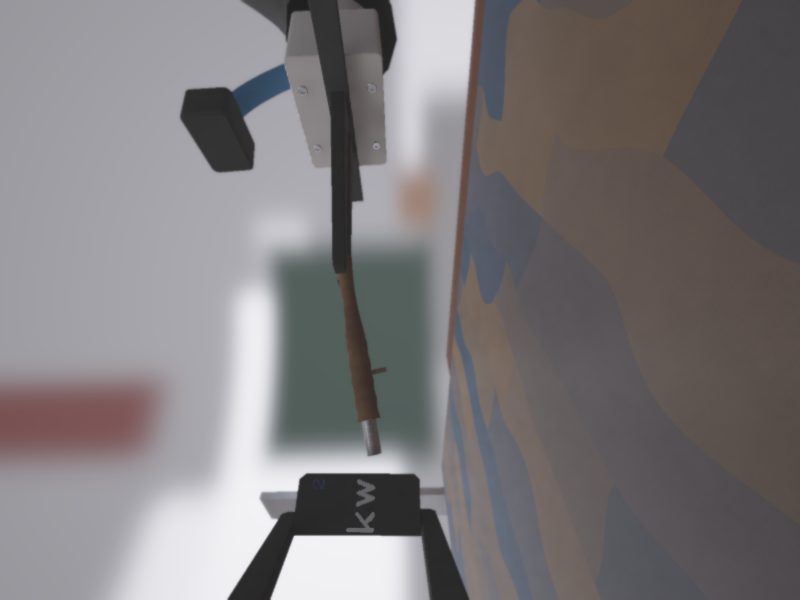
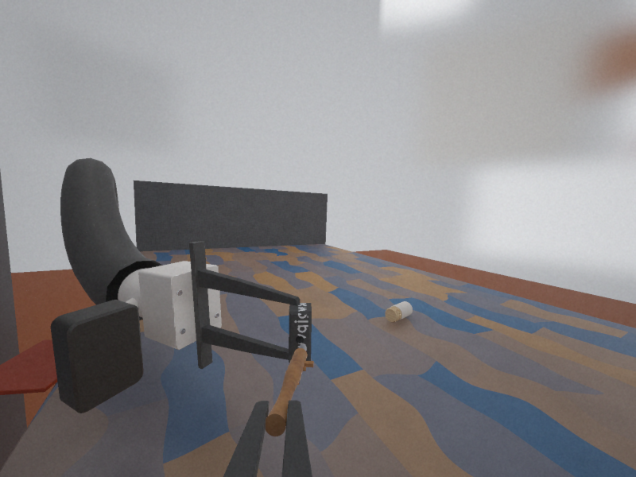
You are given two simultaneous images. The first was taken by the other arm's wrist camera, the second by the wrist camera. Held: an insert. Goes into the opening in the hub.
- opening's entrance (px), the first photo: (364, 473)
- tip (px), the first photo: (374, 454)
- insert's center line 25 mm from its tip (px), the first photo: (362, 382)
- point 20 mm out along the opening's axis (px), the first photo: (367, 410)
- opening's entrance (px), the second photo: (299, 339)
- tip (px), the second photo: (302, 348)
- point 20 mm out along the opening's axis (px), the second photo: (299, 357)
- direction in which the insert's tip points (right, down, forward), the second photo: [0.07, 0.07, 1.00]
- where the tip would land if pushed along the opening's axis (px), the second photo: (302, 343)
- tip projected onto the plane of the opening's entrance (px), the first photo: (373, 473)
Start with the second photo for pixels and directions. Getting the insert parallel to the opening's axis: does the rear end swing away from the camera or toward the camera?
away
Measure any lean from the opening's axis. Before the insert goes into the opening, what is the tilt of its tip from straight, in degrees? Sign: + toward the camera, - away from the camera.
-12°
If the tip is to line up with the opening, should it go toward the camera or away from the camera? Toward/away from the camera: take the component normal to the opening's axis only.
toward
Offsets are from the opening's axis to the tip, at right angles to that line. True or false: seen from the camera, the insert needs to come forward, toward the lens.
True
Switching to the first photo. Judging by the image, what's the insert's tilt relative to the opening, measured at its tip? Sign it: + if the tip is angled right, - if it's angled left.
12°
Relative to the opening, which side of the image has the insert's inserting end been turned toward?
Right
